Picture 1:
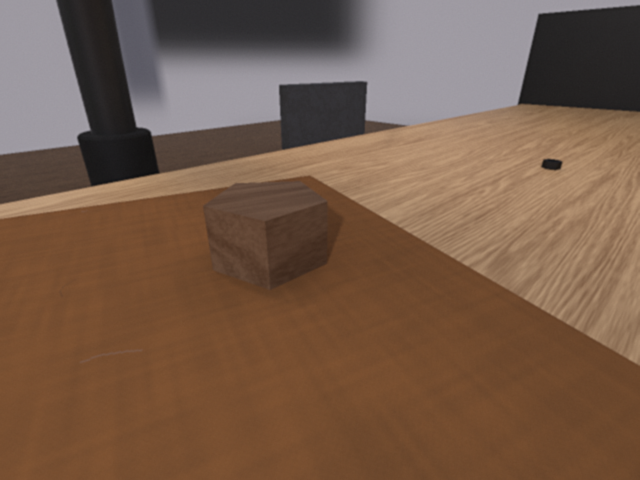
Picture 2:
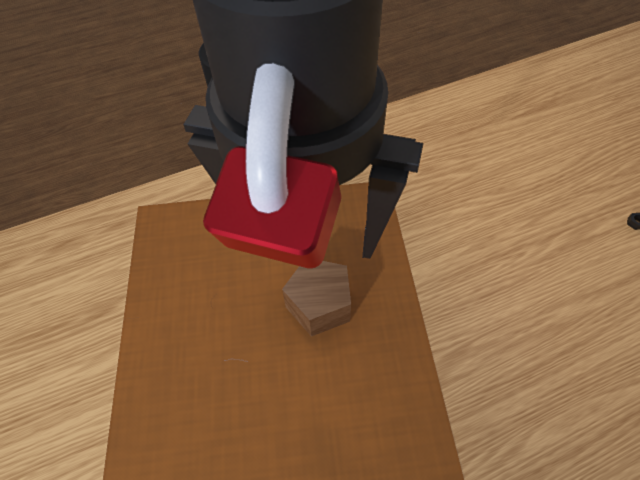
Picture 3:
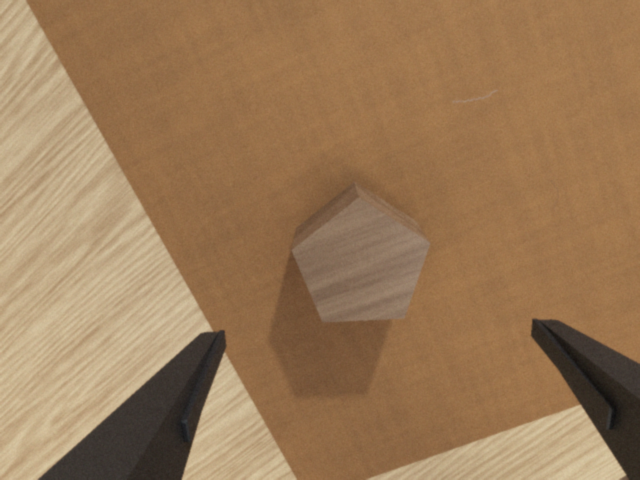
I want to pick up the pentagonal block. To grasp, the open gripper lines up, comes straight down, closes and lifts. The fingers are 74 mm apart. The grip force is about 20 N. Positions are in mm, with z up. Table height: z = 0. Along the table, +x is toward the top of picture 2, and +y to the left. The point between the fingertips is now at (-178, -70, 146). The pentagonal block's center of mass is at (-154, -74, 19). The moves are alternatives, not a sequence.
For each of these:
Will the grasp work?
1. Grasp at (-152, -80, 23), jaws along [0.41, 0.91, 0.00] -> Yes.
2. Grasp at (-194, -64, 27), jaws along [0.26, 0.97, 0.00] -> No.
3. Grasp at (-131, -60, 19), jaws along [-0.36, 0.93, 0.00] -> No.
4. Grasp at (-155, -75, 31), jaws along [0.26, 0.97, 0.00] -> Yes.
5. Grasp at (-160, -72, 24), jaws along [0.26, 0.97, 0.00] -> Yes.
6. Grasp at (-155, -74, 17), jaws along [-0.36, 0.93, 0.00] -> Yes.
